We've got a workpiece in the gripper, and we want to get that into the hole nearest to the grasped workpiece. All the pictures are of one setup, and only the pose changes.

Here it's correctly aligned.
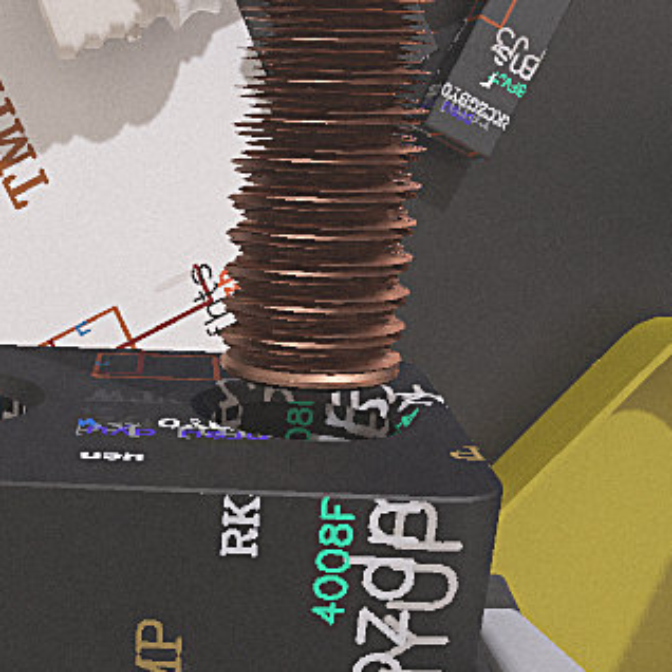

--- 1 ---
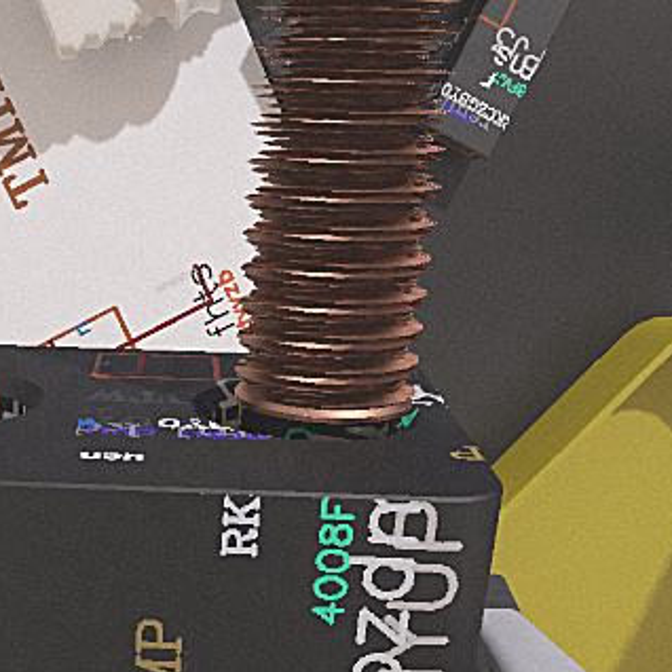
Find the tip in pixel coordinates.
(321, 404)

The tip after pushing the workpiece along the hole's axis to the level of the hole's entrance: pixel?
(321, 410)

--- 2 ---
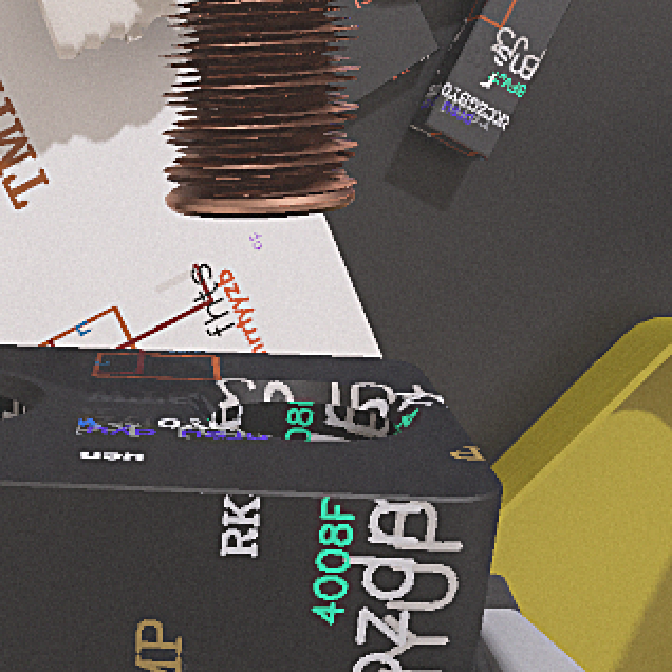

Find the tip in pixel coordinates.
(259, 205)

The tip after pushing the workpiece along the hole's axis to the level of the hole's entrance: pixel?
(245, 409)

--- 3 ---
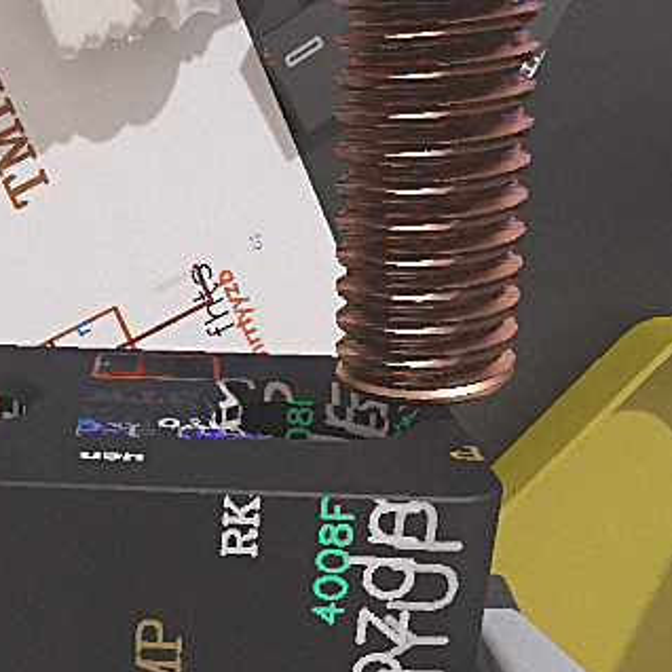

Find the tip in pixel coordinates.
(423, 375)

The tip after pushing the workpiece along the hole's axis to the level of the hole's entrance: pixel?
(419, 401)

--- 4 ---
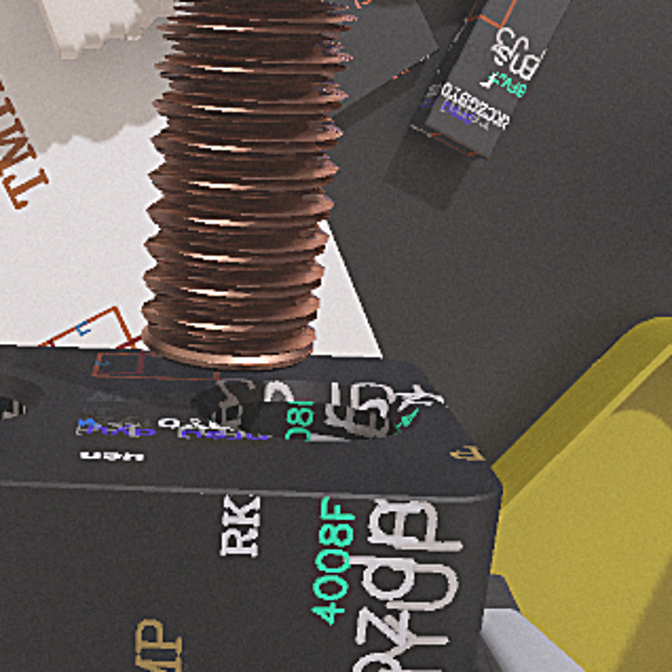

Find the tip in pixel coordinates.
(226, 346)

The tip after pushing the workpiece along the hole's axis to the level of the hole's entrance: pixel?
(223, 396)

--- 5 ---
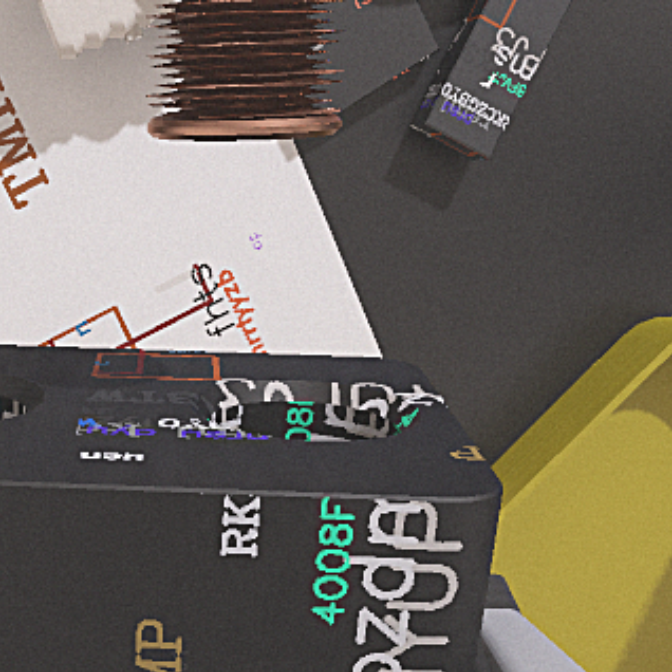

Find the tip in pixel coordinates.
(242, 134)

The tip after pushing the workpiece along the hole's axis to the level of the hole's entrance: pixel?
(226, 411)

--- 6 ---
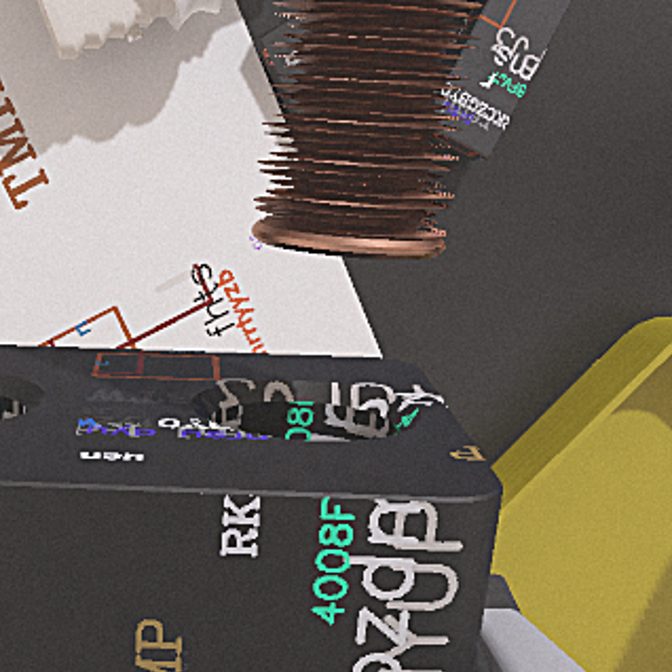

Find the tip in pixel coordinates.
(346, 246)

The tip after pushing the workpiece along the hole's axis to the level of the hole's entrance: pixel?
(329, 422)

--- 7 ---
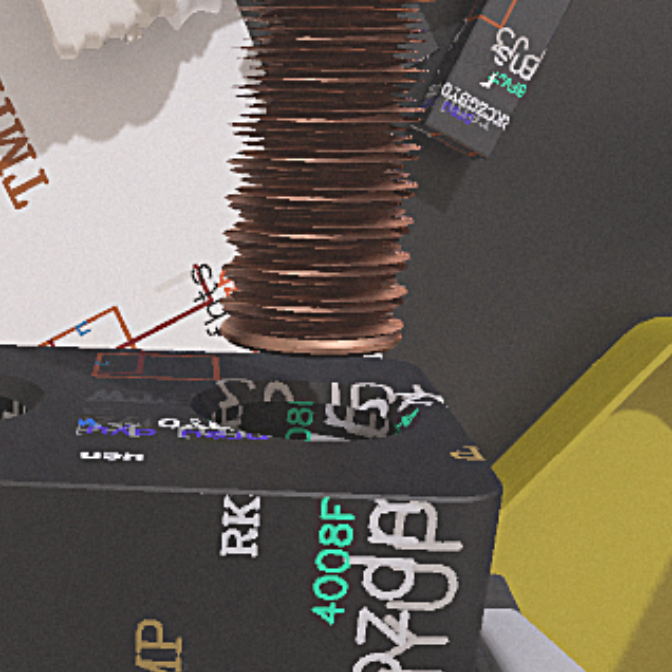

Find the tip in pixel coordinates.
(309, 339)

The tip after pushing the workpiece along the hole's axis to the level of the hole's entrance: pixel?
(303, 409)
